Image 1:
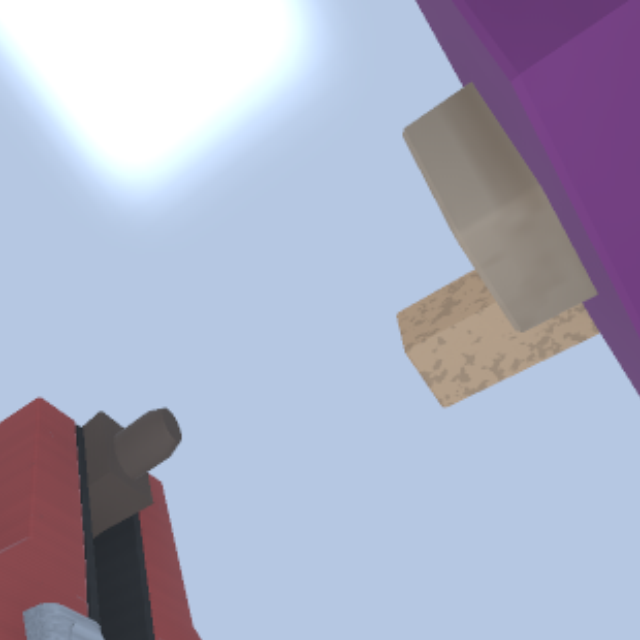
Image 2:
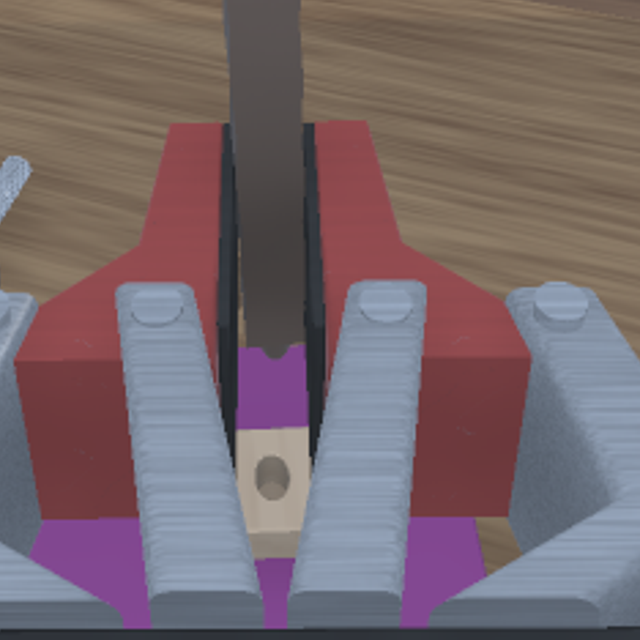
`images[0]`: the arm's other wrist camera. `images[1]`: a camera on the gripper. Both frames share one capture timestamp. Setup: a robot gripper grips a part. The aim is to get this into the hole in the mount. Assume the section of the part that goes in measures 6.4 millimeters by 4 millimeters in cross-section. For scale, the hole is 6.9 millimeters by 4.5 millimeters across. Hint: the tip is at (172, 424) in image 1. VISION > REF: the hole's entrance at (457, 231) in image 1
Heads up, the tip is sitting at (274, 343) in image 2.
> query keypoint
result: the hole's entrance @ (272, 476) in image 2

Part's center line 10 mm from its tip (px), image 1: (98, 476)
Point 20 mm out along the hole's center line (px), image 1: (249, 356)
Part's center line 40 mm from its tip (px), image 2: (264, 94)
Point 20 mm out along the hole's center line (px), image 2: (270, 374)
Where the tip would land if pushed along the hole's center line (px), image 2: (276, 497)
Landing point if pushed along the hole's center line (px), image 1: (468, 253)
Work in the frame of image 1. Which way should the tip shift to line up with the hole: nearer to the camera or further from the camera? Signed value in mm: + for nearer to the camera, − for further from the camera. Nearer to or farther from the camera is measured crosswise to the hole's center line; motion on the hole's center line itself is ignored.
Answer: -2.6
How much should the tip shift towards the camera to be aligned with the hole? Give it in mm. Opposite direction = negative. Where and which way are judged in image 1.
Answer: -2.6
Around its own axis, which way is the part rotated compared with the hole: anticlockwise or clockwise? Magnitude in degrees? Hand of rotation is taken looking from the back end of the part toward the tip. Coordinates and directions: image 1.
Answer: Anticlockwise, 2 deg
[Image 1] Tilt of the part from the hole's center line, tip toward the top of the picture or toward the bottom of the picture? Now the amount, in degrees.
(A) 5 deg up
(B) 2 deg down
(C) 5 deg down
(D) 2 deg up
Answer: A
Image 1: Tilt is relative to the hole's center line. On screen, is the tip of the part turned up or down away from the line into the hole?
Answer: up
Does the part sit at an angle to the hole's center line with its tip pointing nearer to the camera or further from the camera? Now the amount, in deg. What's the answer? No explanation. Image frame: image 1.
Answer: Further, 3 deg
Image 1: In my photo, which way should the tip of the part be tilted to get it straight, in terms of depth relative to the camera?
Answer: Toward the camera
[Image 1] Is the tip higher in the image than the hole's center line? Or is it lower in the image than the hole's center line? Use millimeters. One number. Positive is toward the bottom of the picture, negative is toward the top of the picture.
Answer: 2.0
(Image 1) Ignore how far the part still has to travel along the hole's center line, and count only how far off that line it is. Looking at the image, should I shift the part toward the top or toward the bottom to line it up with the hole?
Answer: Shift it toward the top of the image.
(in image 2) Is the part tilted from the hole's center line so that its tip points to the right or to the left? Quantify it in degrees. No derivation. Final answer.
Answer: Right, 1 deg
